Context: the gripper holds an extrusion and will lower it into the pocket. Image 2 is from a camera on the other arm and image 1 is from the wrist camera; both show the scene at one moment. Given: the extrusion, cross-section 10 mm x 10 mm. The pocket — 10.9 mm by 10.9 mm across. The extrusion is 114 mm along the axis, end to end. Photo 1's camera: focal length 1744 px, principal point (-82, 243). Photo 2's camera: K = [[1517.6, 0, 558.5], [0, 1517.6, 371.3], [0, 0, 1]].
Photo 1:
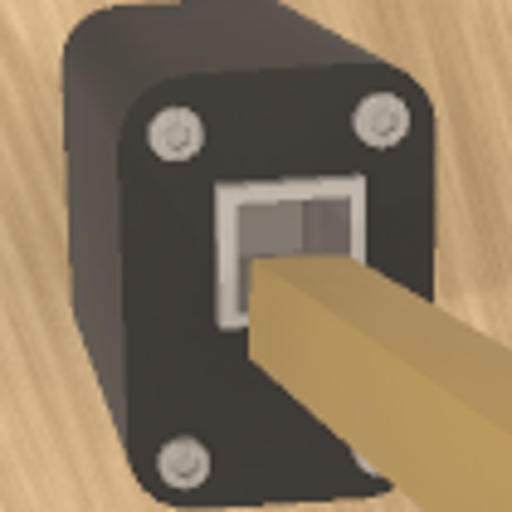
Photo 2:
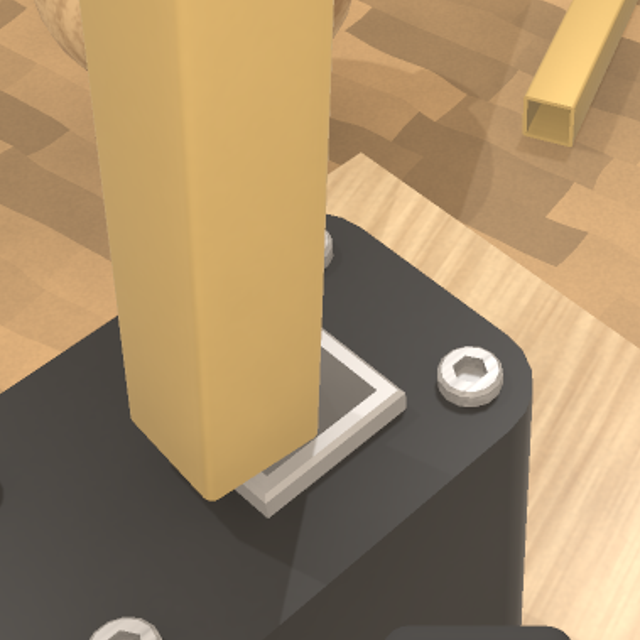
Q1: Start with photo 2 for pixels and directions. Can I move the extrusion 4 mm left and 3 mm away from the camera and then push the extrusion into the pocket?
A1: No. That move goes the wrong way. Tilt the extrusion's rear end 6° left, pivoting on its tip. Turn it 3° counterclockwise, as seen from its rear end. Shift the extrusion 4 mm right and 3 mm away from the camera. Then push it straight in.
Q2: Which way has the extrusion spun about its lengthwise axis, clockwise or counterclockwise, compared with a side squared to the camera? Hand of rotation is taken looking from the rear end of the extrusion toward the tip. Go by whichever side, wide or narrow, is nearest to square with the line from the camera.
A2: Counterclockwise
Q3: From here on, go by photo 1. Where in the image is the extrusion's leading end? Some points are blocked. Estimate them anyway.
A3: (300, 307)
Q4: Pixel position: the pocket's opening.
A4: (294, 255)
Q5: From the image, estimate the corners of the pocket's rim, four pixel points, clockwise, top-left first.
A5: (235, 203), (351, 196), (351, 306), (237, 314)
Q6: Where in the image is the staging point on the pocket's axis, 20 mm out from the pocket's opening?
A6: (350, 319)
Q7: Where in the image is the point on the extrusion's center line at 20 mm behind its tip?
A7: (375, 361)
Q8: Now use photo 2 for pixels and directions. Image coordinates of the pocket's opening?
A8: (274, 391)
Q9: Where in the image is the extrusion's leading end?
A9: (224, 423)
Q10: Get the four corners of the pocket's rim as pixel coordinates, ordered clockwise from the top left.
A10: (169, 393), (280, 313), (377, 390), (266, 476)
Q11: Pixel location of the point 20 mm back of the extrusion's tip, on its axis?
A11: (216, 237)
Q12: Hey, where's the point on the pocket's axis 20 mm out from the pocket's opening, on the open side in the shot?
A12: (242, 203)
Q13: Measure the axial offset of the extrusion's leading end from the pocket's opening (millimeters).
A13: 1
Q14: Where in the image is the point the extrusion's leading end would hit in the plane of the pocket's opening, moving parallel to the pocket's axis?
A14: (226, 431)
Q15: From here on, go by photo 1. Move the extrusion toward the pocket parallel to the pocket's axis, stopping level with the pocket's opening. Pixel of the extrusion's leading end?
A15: (298, 304)
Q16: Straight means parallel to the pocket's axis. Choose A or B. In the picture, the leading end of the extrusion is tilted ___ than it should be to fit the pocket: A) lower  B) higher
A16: A
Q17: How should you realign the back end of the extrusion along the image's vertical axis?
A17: Tilt it down
